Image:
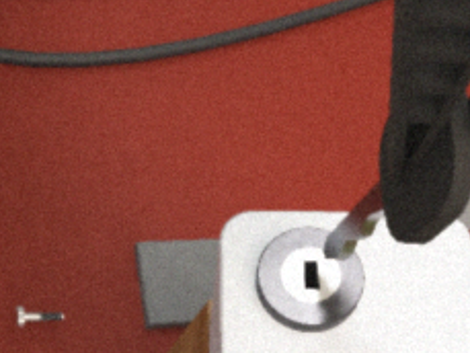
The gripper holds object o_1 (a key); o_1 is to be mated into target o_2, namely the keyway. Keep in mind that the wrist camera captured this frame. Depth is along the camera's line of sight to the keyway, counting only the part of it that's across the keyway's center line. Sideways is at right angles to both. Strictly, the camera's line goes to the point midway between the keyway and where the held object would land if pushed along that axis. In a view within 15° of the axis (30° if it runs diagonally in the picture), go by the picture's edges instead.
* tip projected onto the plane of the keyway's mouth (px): x=323, y=270
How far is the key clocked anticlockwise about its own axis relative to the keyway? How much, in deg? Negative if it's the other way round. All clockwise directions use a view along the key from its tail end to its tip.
2
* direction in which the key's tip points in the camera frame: [-0.22, 0.36, 0.91]
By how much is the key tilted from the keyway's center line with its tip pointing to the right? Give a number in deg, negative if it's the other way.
-12
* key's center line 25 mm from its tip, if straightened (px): x=349, y=202
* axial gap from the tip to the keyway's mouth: 8 mm
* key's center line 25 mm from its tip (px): x=378, y=205
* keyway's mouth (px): x=311, y=274
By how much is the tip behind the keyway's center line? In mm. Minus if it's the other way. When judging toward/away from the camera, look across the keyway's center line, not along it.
2
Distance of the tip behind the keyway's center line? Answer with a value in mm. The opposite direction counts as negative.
2
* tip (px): x=328, y=256
